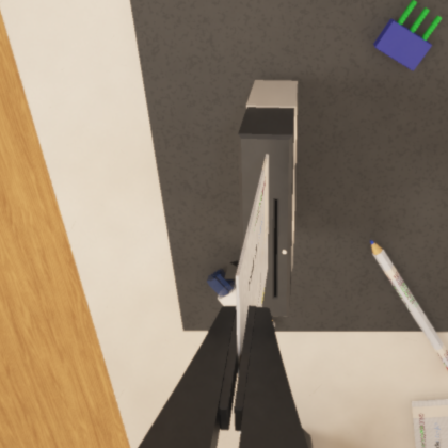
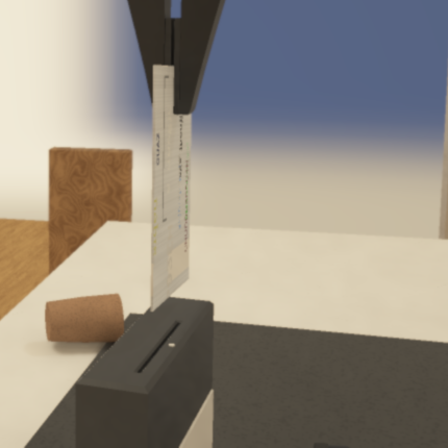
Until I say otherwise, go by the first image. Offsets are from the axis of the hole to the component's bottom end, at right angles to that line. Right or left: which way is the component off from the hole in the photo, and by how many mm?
Left, 5.8 mm
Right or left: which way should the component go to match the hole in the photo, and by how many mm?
Right, 5.8 mm
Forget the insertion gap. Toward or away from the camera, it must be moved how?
Away from the camera
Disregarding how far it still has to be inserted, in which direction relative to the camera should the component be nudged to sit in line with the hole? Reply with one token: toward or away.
away
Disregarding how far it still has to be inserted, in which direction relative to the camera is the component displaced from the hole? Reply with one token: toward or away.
toward
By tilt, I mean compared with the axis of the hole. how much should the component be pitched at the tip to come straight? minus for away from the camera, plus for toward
+3°
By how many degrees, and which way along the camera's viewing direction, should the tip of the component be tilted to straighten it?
3° toward the camera
